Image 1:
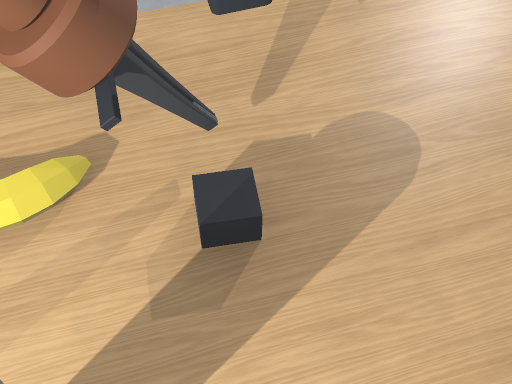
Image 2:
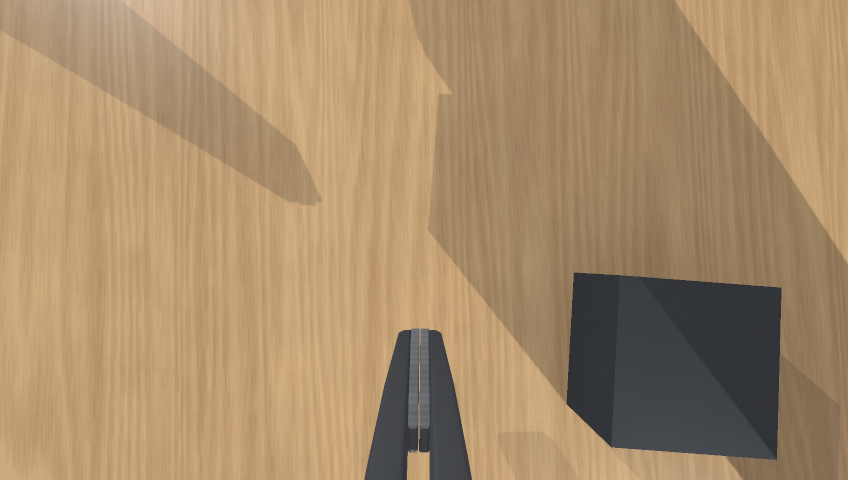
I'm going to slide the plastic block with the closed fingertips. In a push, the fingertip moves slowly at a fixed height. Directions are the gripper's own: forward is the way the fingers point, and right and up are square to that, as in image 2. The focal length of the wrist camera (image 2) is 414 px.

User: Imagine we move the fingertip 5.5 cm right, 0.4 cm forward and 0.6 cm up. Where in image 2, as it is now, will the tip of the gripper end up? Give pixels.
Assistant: [636, 314]

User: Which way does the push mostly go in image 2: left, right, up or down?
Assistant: right

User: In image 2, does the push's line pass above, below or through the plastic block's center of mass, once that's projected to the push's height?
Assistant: Above it

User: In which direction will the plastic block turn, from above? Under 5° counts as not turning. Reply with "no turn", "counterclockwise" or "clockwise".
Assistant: clockwise
